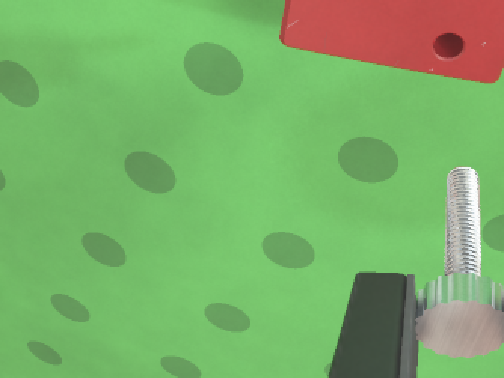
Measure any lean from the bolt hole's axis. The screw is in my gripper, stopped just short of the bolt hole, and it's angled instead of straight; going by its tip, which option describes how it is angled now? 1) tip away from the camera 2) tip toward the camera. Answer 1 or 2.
1
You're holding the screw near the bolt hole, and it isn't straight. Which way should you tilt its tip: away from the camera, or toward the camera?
toward
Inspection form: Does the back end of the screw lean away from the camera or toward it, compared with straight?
The back end leans 4° toward the camera.
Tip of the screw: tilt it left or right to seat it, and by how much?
Left by 4°
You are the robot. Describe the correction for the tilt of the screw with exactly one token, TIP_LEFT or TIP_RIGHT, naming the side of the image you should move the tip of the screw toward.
TIP_LEFT
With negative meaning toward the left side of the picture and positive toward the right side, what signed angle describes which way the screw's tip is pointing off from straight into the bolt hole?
+4°
